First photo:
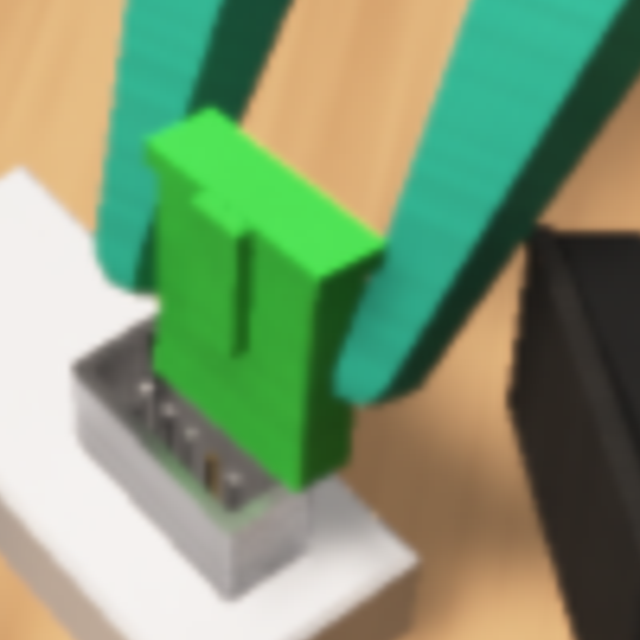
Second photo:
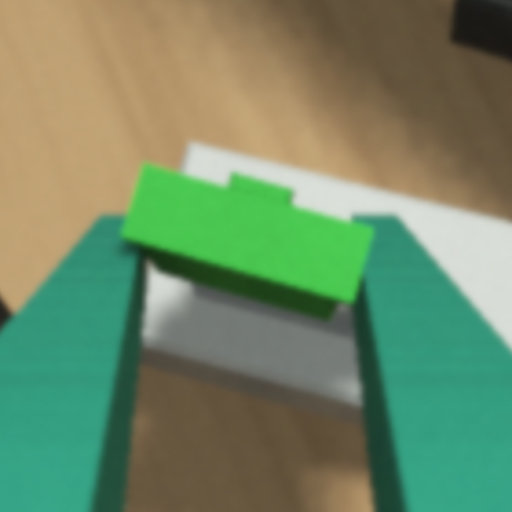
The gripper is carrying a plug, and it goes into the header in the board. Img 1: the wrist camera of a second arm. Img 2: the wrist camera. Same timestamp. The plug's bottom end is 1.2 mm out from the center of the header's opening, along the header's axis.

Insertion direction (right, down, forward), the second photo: [0.08, 0.27, 0.96]
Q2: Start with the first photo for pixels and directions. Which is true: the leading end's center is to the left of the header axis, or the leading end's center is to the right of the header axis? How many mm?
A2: 4 mm right
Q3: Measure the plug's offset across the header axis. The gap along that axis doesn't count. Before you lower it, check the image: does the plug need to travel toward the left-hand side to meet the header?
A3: Yes
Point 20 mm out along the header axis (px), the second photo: [281, 167]
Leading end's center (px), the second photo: [250, 269]
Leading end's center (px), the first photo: [250, 417]
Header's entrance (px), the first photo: [189, 420]
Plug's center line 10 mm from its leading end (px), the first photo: [256, 306]
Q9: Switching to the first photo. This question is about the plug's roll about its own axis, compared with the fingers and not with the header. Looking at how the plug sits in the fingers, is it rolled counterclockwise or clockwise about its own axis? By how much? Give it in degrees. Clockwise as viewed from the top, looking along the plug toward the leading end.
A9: 16.2° clockwise
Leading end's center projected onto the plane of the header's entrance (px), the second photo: [251, 273]
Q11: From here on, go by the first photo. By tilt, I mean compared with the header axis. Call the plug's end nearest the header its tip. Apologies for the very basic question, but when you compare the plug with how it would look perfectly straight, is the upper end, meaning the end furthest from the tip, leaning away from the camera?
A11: Yes
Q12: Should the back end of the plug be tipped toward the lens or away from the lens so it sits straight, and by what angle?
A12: Toward the lens, 9.9°
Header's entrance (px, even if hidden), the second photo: [295, 252]
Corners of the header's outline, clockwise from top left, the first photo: [89, 368], [150, 330], [293, 474], [231, 515]
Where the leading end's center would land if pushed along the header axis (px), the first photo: [250, 427]
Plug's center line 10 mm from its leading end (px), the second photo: [248, 252]
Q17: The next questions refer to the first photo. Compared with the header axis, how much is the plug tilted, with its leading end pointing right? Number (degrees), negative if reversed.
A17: -2.1
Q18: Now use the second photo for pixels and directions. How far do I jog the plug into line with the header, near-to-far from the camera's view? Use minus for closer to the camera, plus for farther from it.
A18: +1 mm
